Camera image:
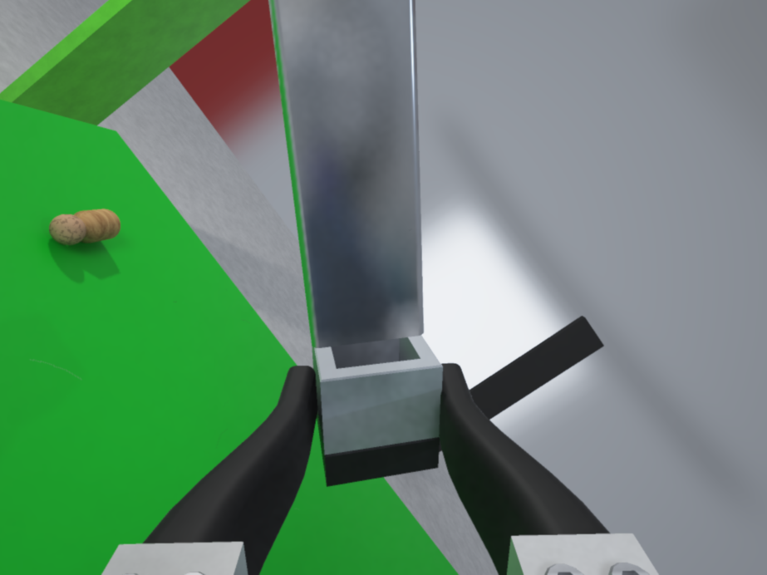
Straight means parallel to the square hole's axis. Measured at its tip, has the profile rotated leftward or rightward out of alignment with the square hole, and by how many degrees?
Rightward, 3°
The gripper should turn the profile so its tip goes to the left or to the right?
So the tip goes to the left.
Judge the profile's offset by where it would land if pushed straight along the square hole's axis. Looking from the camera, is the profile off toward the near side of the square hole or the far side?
Near side
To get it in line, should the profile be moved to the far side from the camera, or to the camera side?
To the far side from the camera, 27.2 mm.
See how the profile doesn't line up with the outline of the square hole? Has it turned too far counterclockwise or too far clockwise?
clockwise
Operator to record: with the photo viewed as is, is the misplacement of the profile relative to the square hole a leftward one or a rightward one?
Leftward
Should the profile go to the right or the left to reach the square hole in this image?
The right
